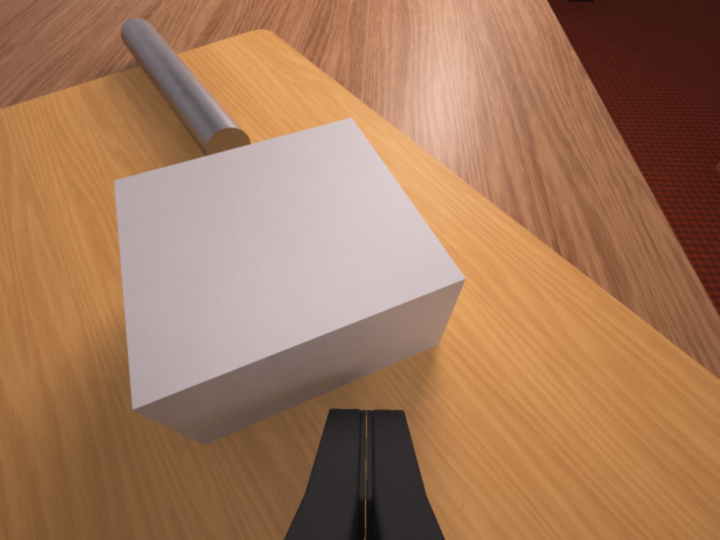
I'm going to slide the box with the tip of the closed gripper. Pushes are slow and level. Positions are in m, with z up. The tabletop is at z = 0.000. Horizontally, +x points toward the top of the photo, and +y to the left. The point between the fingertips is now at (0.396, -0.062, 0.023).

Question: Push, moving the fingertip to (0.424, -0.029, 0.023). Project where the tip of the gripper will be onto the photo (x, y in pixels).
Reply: (259, 343)

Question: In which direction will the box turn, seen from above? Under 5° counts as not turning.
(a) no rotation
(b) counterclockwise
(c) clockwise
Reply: c
